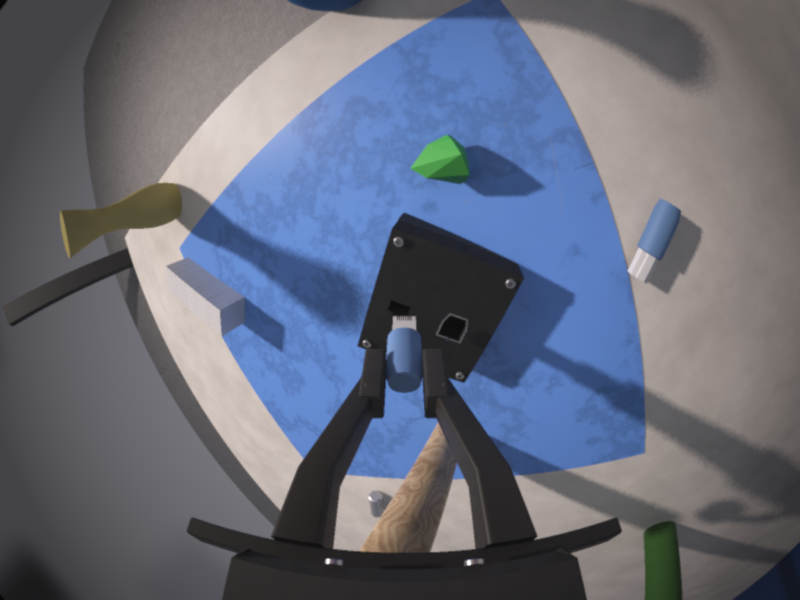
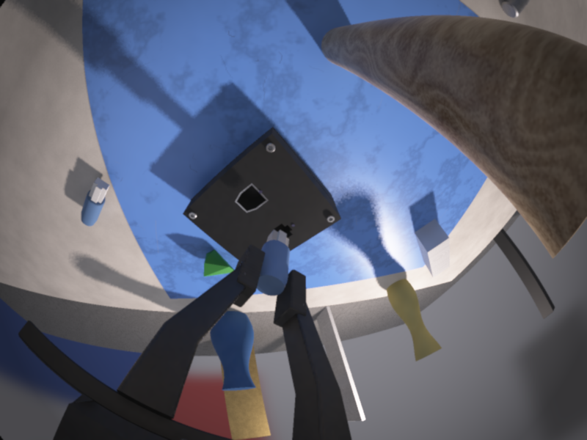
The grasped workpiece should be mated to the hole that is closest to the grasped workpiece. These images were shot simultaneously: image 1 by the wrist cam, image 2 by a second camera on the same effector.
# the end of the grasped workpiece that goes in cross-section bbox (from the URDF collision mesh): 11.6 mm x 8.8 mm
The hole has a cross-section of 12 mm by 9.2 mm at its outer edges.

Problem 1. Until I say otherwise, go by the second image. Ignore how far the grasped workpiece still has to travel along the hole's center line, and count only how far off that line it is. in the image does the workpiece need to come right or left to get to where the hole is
right
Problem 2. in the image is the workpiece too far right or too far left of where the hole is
too far left
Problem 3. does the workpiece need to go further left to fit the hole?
no
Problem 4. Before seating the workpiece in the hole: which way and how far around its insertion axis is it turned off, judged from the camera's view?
counterclockwise 17.1°
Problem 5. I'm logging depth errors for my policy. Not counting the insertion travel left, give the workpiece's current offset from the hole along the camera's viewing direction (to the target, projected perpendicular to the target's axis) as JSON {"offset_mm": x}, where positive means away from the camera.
{"offset_mm": -3}
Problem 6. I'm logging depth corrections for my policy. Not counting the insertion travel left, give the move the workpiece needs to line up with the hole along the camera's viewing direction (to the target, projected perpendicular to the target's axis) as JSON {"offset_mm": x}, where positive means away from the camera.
{"offset_mm": 3}
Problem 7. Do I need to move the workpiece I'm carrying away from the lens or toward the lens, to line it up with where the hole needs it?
I need to move it away from the lens.
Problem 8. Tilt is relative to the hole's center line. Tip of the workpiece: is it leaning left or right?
Right.
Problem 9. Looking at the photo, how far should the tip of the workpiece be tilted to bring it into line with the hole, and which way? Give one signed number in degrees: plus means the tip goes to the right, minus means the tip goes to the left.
-6.0°
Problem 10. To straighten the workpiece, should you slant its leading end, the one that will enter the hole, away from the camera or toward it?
toward
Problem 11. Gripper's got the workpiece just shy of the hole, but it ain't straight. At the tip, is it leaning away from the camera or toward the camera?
Away
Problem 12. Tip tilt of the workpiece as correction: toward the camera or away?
As correction, the tip should be tilted 7.7° toward the camera.
